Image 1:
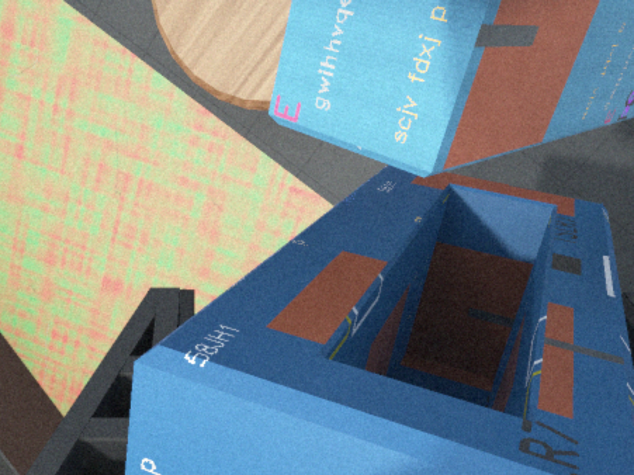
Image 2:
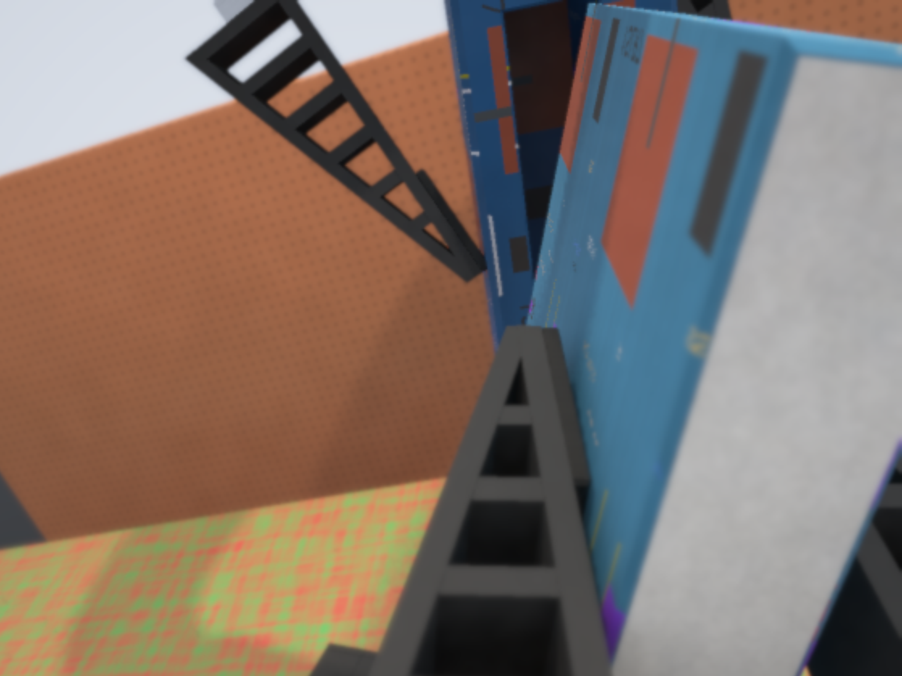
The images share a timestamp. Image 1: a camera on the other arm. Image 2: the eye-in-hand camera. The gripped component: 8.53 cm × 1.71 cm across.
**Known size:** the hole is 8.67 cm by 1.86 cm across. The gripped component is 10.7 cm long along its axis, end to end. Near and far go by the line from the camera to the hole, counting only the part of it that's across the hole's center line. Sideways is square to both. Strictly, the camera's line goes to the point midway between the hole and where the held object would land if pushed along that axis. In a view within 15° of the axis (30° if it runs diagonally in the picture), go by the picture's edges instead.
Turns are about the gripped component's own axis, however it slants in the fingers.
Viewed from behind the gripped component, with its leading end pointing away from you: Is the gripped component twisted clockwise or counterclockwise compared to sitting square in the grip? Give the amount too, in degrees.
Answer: Clockwise, 6°
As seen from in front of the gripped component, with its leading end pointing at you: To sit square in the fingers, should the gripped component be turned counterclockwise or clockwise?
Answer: Clockwise
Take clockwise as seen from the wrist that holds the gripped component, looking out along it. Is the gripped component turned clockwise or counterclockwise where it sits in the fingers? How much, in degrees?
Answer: Clockwise, 6°
